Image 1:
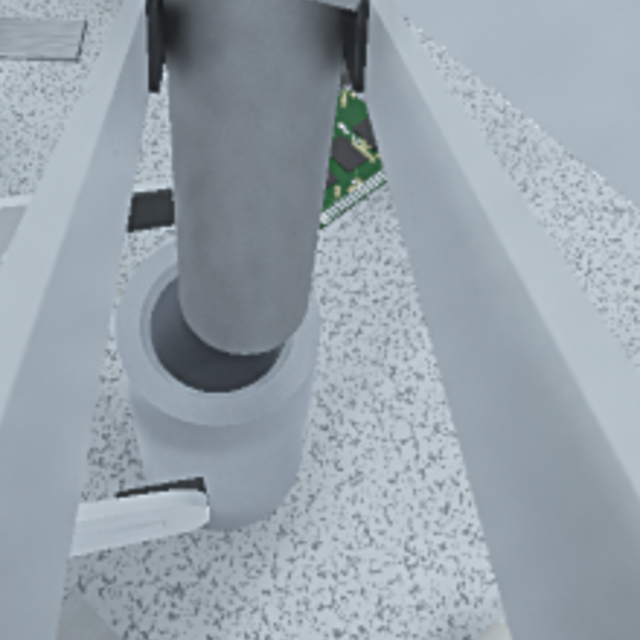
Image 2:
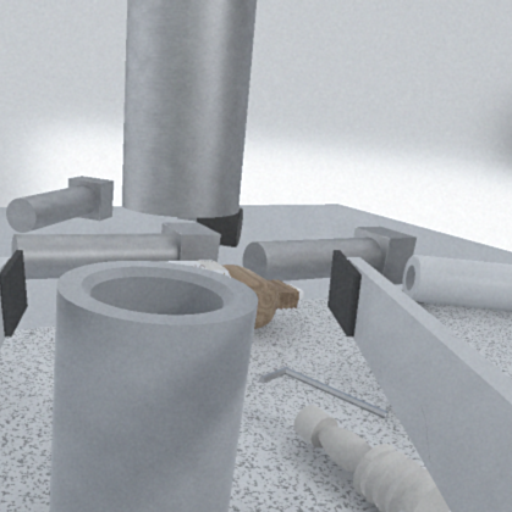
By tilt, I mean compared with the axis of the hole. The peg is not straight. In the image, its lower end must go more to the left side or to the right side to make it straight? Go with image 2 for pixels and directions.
left

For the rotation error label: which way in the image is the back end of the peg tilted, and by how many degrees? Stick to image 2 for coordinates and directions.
Left, 2°

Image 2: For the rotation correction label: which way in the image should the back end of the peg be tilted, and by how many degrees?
Right, 2°

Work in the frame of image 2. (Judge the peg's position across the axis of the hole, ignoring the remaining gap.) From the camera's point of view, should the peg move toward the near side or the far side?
Toward the near side.

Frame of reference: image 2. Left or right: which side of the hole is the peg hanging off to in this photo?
right

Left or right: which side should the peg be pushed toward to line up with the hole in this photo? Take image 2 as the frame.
left

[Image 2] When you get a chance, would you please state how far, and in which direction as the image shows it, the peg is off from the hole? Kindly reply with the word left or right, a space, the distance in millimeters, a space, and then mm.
right 3.3 mm
